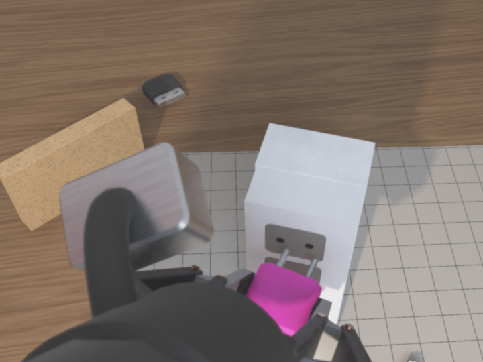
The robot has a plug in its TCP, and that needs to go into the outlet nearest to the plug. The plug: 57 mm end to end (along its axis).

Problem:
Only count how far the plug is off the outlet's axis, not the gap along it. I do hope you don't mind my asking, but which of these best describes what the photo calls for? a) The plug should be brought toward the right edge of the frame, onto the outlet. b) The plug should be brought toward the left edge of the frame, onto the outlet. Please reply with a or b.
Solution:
b
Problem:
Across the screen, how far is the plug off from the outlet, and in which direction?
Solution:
6.0 mm to the right
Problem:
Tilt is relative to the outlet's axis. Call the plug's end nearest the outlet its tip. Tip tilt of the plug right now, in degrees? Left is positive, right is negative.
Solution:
-8°
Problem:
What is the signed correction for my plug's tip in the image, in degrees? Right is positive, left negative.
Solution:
-8°
